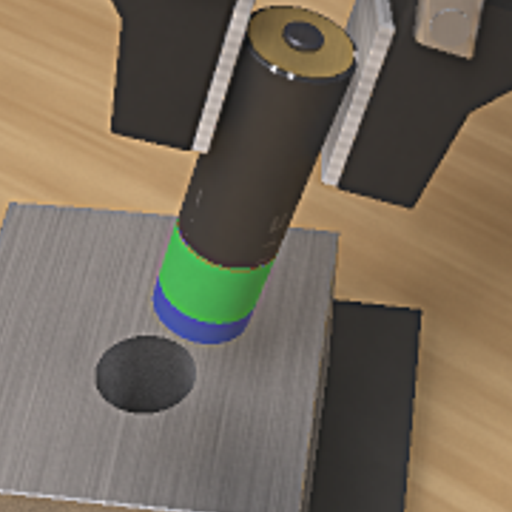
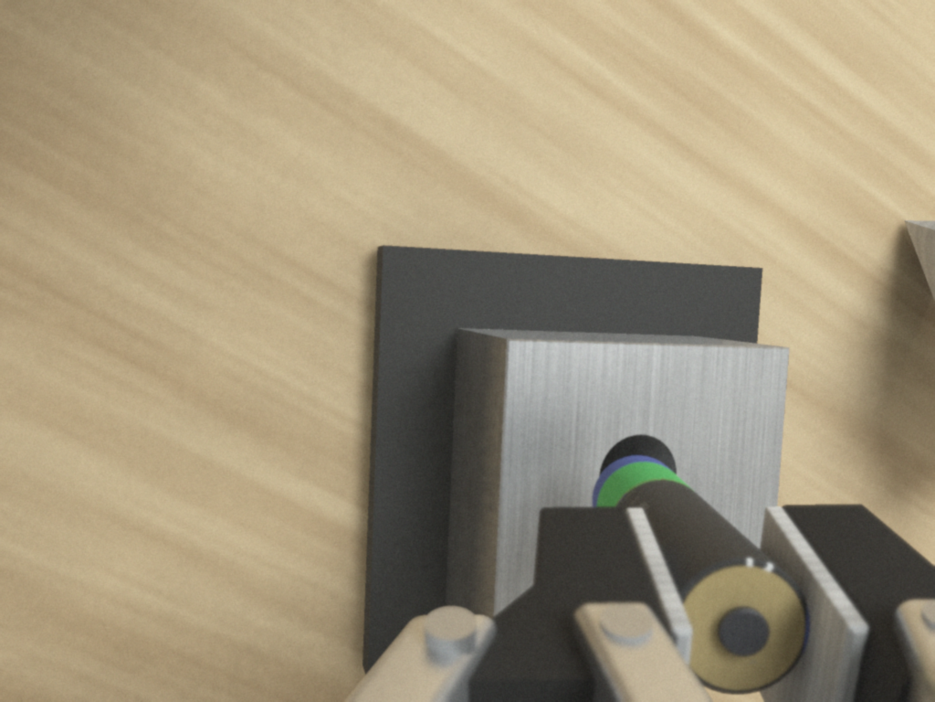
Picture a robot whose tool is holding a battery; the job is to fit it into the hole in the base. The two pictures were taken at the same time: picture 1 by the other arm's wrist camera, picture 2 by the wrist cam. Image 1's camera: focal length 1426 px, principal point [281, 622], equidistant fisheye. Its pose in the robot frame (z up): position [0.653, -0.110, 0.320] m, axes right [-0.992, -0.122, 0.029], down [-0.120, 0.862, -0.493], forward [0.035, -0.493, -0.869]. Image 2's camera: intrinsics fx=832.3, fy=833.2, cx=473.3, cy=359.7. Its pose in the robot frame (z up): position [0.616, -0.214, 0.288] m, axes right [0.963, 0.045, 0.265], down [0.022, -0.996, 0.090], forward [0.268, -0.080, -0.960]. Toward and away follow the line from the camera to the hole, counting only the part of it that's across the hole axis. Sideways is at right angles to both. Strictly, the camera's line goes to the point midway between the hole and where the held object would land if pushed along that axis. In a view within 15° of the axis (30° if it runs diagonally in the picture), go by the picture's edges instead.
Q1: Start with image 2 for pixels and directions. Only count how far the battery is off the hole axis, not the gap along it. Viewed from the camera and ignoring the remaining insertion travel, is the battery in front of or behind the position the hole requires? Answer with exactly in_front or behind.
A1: in_front
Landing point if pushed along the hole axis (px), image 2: [593, 475]
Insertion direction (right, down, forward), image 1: [-0.03, 0.49, 0.87]
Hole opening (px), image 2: [638, 476]
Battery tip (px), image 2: [636, 498]
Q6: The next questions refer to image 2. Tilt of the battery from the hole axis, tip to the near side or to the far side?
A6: Far side
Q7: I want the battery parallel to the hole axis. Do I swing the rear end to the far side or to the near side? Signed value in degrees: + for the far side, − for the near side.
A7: 13
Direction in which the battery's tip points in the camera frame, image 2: [-0.02, -0.09, 1.00]
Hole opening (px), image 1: [145, 373]
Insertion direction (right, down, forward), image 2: [-0.27, -0.09, 0.96]
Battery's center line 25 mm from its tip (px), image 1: [246, 185]
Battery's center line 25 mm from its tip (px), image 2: [676, 548]
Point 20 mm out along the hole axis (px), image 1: [139, 284]
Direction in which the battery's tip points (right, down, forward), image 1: [-0.28, 0.46, 0.84]
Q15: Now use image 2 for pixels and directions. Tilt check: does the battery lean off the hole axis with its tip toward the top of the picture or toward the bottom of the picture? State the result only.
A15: Up
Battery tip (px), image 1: [201, 306]
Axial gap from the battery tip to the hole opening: 17.0 mm
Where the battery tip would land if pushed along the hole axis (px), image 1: [202, 381]
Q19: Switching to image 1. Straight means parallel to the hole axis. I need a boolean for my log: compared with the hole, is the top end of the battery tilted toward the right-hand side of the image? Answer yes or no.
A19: yes
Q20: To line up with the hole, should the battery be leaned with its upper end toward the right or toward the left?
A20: Its upper end should be leaned toward the left.
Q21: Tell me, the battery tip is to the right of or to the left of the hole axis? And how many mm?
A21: 8.7 mm right
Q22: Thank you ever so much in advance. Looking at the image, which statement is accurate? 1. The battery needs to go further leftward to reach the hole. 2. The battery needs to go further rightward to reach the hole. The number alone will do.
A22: 1
